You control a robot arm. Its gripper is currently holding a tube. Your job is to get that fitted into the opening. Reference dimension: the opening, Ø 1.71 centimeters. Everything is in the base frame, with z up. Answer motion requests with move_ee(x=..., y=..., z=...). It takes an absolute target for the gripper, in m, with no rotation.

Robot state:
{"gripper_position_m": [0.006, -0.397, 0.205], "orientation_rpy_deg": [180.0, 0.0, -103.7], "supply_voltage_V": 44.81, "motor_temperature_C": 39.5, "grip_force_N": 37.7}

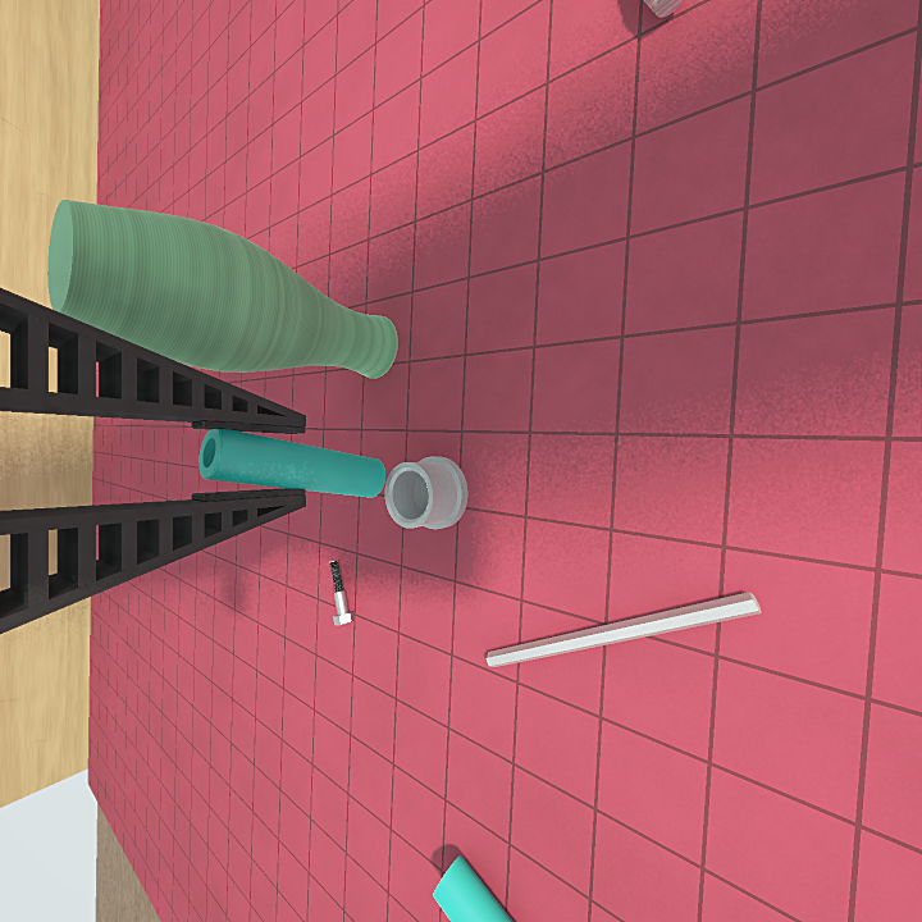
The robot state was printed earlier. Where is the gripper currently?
[0.006, -0.397, 0.205]
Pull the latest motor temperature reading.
39.5 C
